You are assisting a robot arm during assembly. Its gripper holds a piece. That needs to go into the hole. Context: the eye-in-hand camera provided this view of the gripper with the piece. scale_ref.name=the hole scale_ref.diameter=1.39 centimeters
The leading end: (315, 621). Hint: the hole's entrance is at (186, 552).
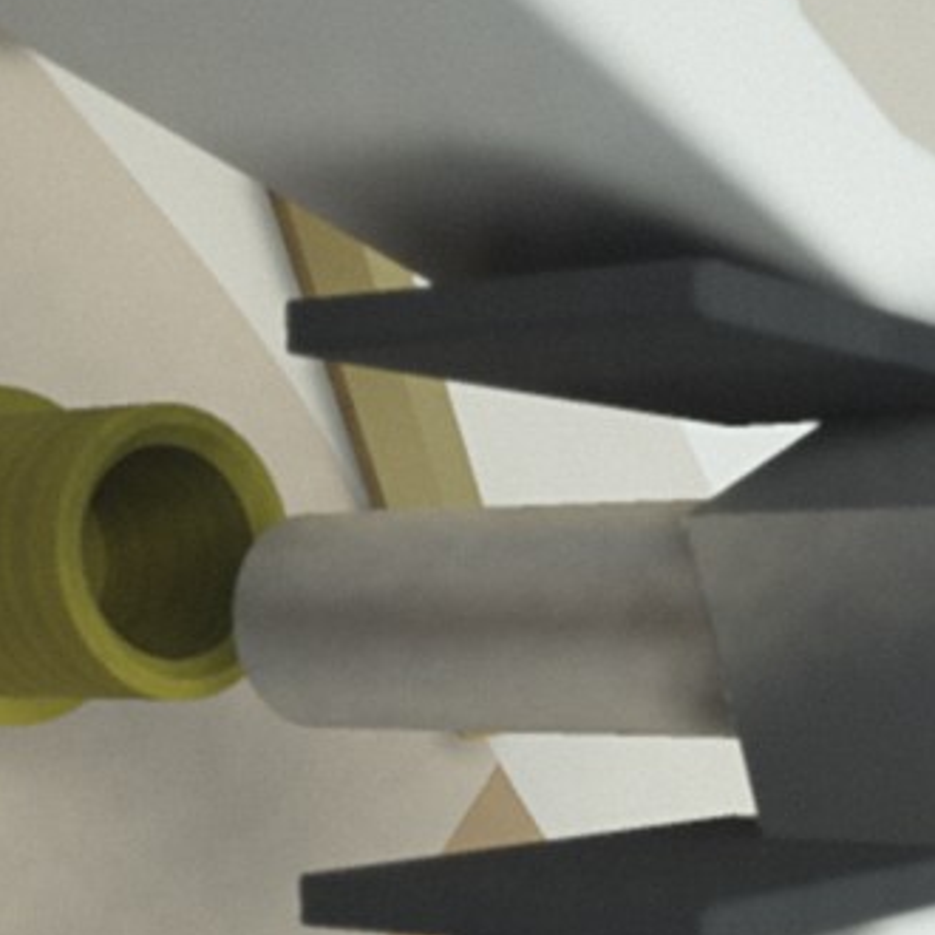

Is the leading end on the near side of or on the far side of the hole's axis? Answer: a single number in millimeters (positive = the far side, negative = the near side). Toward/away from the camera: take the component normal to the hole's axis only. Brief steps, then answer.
Leading end at (315, 621), hole at (186, 552)
Gap along the axis ≈ 8.3 mm
Pushed straight in, it lands at (220, 621)
Its miss has a component of 30.7 px to the far side
Scale that way ≈ 12.06 px/mm
Offset = 30.7 / 12.06 = 2.5 mm
So: 2.5
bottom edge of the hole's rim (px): (192, 661)
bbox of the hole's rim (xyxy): [96, 443, 268, 661]
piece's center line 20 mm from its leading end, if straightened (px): (567, 620)
